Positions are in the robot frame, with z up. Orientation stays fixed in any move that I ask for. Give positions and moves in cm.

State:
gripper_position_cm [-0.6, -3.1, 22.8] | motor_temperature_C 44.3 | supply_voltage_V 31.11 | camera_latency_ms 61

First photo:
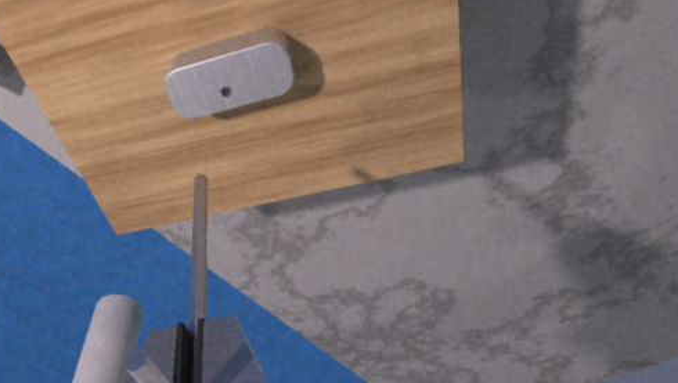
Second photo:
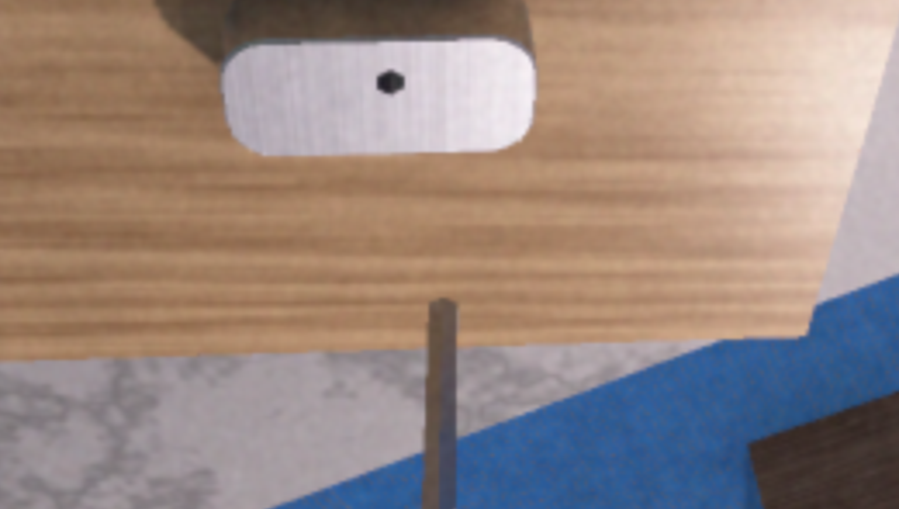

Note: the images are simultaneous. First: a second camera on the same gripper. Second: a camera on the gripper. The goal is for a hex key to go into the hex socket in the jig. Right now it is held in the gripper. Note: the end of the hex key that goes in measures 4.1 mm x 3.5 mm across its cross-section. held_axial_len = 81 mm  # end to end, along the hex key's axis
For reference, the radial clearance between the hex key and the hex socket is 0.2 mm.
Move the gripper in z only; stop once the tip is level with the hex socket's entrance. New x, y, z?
[-0.6, -3.1, 17.9]
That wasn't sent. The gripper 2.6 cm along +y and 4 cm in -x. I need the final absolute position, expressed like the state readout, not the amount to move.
[-4.6, -0.5, 22.8]
